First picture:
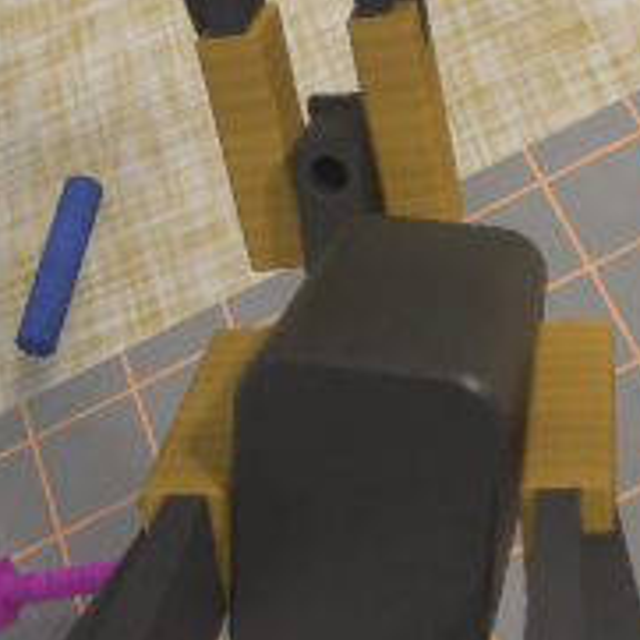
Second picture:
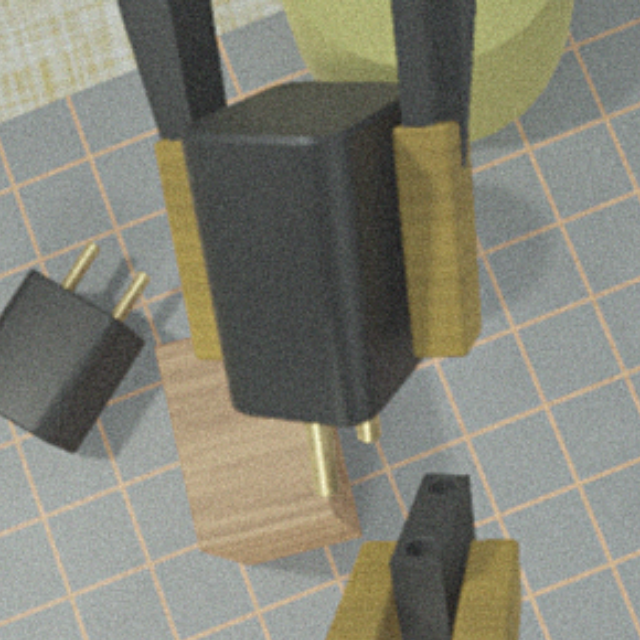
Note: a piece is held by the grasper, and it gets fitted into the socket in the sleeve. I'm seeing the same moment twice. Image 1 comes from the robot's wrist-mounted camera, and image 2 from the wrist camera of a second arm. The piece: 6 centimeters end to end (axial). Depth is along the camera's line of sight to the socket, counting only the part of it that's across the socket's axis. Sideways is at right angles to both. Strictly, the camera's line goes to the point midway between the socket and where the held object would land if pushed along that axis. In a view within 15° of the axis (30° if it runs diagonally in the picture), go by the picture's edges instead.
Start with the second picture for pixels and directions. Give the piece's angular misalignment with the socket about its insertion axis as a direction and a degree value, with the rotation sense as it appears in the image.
clockwise 8 deg
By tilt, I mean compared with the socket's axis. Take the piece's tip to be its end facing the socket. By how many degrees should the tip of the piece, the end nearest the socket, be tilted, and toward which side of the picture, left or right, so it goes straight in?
3° to the right
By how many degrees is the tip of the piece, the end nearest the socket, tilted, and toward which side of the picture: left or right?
3° to the left
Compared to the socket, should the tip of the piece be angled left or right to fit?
Right.
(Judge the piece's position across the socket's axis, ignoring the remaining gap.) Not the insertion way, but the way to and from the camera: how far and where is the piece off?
11 mm too far from the camera
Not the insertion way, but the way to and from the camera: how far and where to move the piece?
11 mm closer to the camera
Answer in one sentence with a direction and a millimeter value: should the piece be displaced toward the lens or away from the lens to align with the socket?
It should be displaced 11 mm toward the lens.
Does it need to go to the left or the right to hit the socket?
right
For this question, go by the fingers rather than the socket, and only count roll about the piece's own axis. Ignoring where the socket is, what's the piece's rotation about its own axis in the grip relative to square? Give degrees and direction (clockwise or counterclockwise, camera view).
8° clockwise
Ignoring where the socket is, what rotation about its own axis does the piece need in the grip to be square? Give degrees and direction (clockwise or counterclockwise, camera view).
8° counterclockwise
